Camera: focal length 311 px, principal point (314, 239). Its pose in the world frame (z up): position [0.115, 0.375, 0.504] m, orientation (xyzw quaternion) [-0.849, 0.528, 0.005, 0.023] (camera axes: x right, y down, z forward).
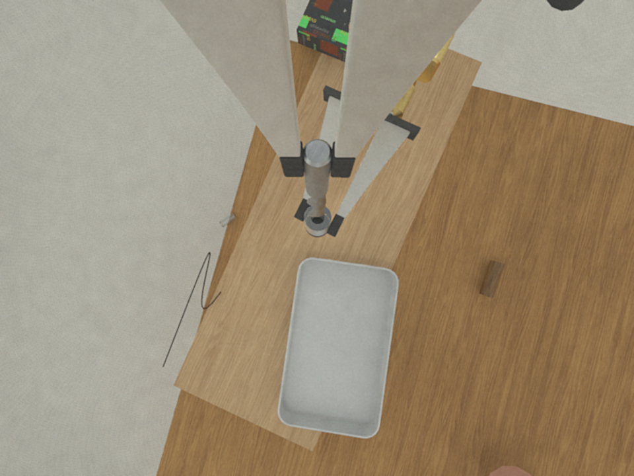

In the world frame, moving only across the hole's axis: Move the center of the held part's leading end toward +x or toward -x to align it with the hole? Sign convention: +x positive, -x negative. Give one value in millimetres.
8
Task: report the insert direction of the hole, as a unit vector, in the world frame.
[-0.13, -0.03, -0.99]
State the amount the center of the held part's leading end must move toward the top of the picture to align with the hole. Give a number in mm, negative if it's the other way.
9
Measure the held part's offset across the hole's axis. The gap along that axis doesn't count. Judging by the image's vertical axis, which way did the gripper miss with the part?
Down
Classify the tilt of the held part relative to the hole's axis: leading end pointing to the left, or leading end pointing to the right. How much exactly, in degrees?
0°
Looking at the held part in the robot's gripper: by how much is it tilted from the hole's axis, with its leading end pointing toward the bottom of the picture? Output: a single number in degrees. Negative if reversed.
0
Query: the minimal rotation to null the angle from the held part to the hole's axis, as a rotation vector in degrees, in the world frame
[0, 0, 0]
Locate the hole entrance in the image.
(317, 217)
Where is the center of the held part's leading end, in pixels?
(316, 213)
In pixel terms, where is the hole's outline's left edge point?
(310, 217)
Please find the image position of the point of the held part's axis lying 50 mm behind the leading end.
(316, 190)
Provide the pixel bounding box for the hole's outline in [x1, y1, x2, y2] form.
[310, 210, 324, 224]
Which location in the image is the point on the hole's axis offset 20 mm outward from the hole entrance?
(317, 211)
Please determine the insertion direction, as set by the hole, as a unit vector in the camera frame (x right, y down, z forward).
[0.00, 0.16, 0.99]
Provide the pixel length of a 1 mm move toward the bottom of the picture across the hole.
1.1
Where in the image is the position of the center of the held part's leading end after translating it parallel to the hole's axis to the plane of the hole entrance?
(316, 227)
